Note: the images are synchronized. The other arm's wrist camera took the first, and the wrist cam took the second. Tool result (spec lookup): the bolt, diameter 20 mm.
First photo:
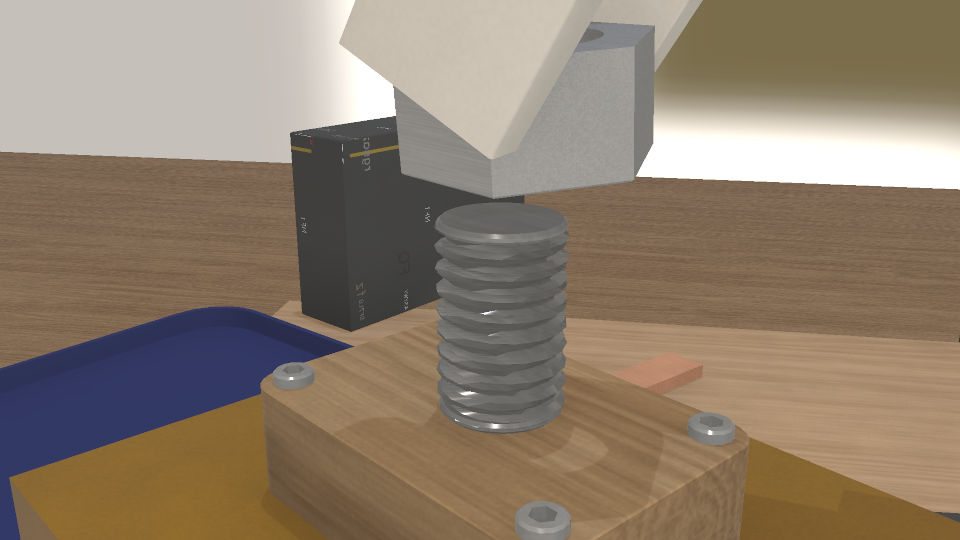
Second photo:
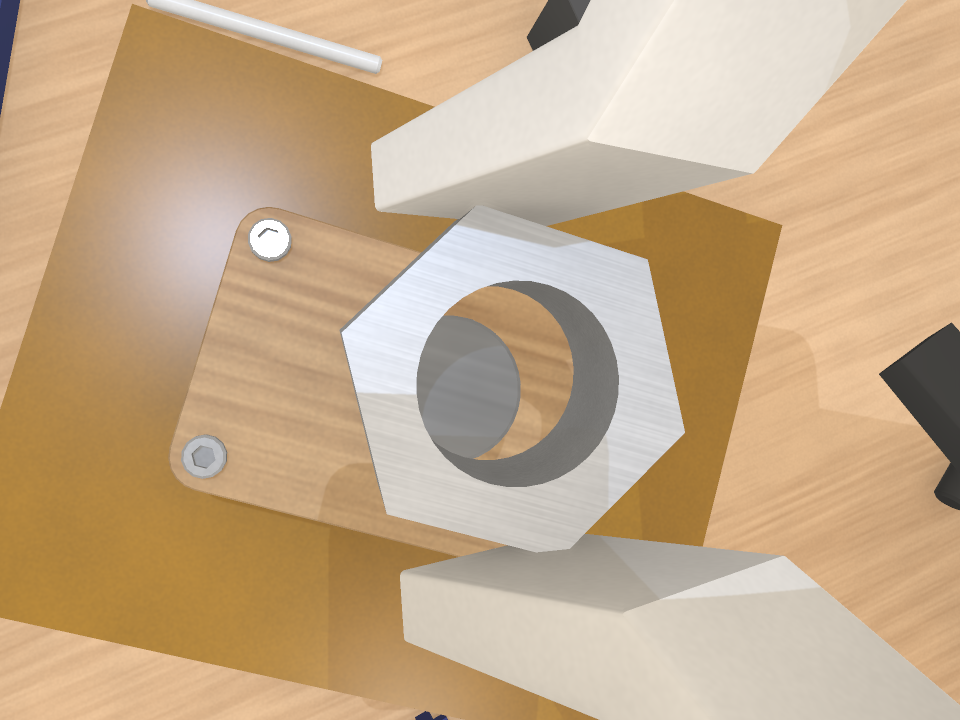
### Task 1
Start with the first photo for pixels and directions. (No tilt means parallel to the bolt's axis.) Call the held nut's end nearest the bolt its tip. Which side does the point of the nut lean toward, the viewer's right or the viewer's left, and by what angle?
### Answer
The viewer's right, 3.2°

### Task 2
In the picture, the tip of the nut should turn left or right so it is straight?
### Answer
left

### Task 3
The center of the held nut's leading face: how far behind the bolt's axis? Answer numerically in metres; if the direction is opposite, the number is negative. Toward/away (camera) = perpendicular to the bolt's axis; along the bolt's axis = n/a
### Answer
0.000

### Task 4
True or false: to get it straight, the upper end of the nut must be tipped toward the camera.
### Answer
False

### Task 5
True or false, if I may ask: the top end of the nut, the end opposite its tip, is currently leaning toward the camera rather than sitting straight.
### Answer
True
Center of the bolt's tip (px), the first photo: (502, 217)
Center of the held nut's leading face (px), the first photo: (530, 159)
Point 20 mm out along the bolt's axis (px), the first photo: (503, 77)
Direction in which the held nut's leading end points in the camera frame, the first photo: [0.06, 0.93, 0.37]
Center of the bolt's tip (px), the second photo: (449, 389)
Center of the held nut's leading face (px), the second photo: (489, 373)
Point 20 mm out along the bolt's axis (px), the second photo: (477, 388)
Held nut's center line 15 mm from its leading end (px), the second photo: (515, 383)
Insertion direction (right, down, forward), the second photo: [-0.18, 0.04, 0.98]
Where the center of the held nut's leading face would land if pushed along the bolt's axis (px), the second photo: (476, 375)
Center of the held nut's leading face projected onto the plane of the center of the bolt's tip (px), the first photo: (529, 217)
